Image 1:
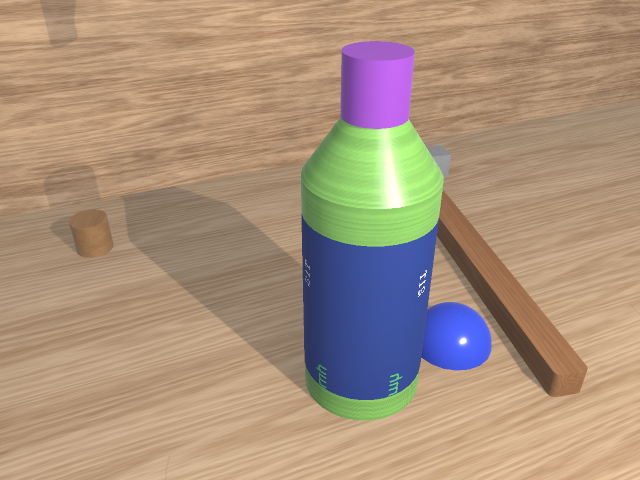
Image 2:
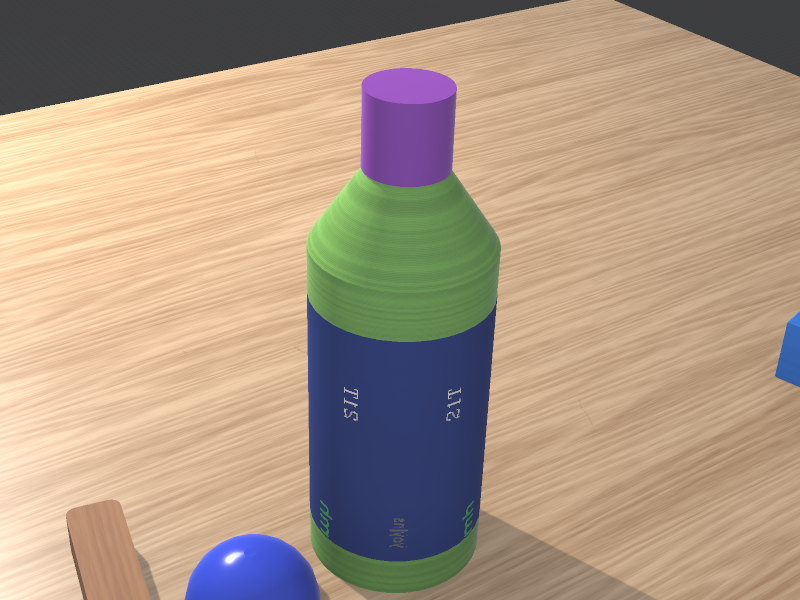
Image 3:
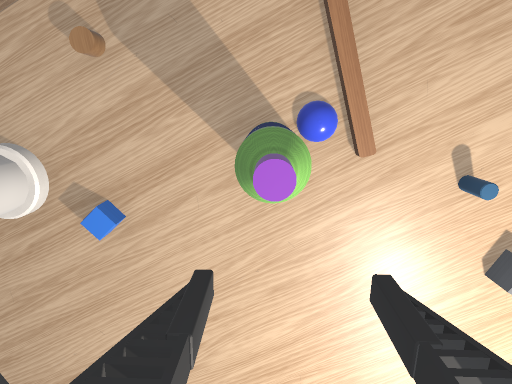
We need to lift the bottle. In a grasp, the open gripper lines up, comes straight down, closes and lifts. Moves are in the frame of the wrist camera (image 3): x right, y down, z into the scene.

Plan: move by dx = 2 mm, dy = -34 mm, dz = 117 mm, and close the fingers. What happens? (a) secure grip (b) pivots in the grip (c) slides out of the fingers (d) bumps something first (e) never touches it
c
